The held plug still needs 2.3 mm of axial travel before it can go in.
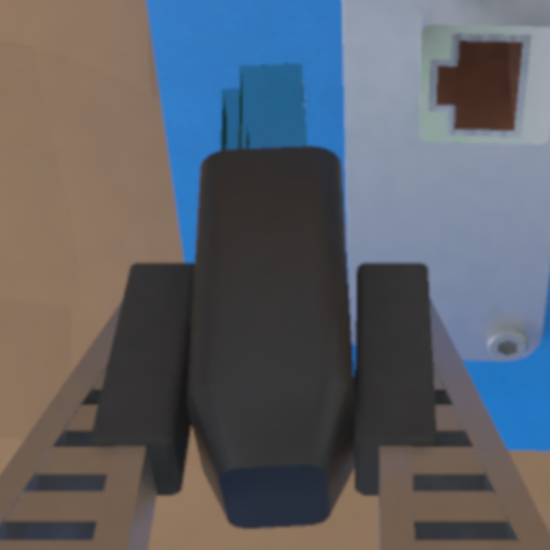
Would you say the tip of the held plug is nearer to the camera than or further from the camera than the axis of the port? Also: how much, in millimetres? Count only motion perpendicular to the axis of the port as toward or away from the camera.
2 mm further
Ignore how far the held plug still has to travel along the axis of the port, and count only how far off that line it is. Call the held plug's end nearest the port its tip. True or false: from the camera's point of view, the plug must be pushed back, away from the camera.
False
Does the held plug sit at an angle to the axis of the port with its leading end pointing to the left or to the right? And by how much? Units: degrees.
6° left
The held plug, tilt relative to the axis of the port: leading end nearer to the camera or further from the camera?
Nearer
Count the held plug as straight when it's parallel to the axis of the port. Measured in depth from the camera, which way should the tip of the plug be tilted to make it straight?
Away from the camera
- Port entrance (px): [487, 86]
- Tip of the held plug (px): [274, 101]
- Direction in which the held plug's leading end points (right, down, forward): [-0.06, -0.75, 0.66]
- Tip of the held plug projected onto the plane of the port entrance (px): [276, 90]
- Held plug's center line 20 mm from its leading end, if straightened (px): [252, 217]
